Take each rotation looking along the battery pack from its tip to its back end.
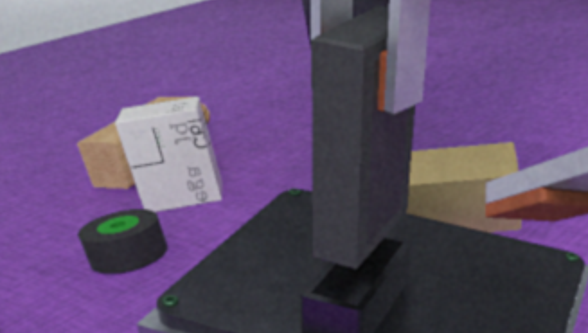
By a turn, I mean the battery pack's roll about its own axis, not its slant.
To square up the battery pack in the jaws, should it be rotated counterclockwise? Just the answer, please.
yes

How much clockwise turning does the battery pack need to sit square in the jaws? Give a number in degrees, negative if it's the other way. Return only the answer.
-13.3
